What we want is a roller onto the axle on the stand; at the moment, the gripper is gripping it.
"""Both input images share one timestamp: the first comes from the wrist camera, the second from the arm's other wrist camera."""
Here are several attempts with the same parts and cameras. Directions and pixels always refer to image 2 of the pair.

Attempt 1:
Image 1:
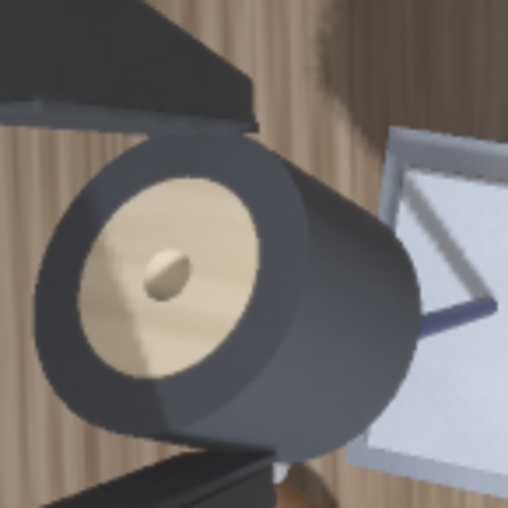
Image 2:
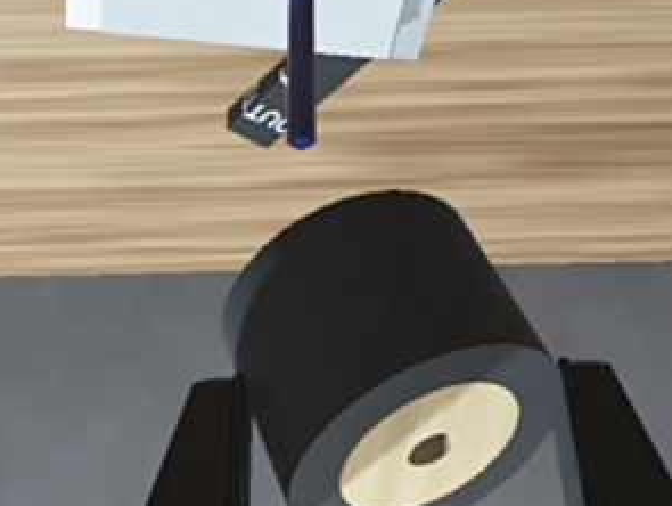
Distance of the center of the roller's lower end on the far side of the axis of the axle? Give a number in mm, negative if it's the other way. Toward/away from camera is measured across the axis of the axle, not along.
4.5

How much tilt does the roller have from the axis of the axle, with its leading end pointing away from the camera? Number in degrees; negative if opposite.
6

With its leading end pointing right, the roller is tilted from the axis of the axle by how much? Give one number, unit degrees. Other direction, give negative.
-20

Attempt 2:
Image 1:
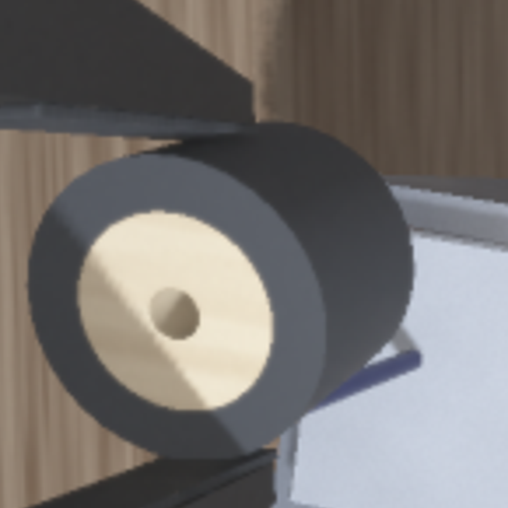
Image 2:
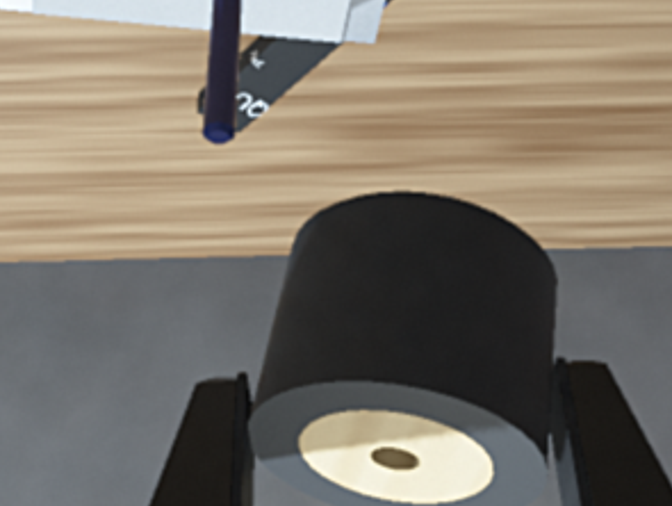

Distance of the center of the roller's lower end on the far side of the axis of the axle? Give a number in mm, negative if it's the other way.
12.4

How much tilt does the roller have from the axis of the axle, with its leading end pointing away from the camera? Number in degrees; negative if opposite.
0

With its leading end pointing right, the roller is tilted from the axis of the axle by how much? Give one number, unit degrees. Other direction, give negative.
11

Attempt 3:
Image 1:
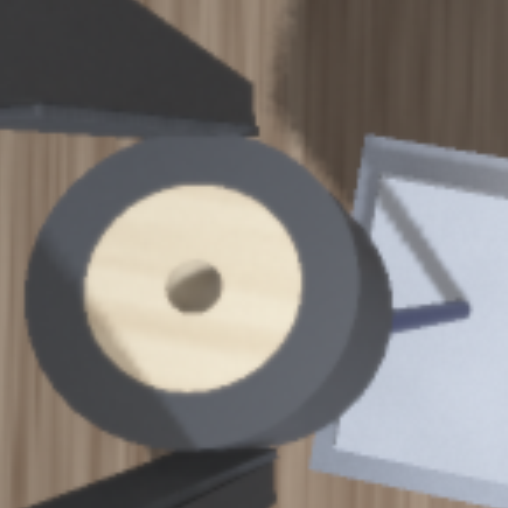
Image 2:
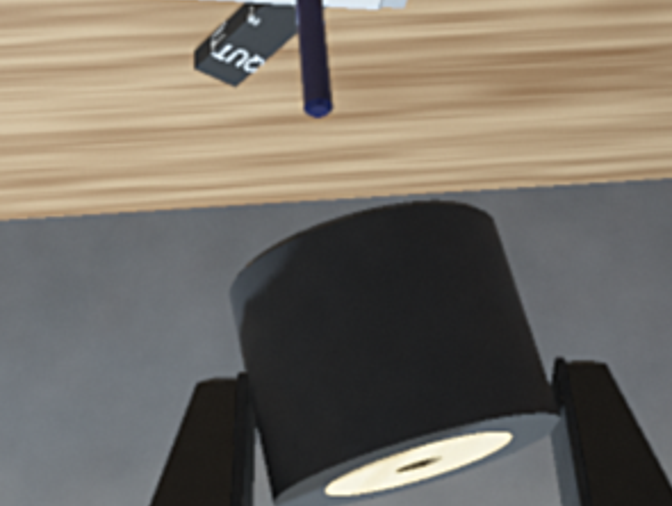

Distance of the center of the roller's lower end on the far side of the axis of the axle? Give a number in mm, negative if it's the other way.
0.3

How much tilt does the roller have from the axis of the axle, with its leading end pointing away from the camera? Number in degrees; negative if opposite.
-12

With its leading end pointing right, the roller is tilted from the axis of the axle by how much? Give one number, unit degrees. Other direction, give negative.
-9

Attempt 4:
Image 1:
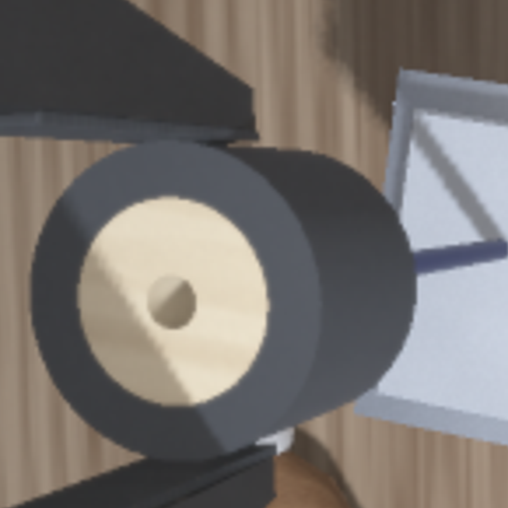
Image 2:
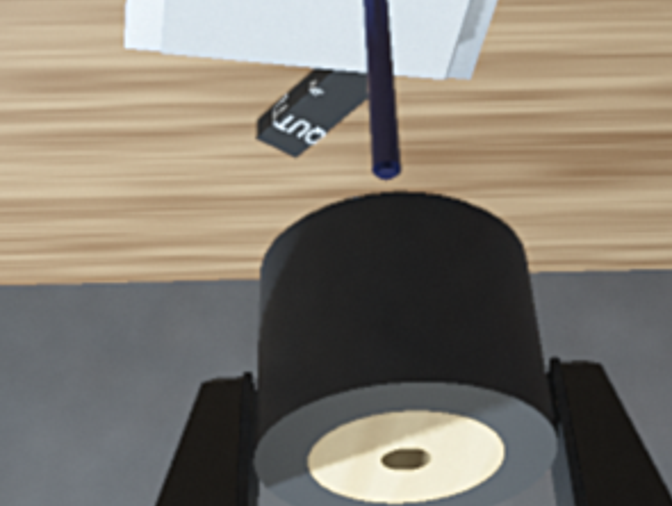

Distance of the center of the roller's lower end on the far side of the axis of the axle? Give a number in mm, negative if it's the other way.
-0.1

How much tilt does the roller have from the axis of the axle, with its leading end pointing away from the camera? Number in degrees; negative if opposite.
0

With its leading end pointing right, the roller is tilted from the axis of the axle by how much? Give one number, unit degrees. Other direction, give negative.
0
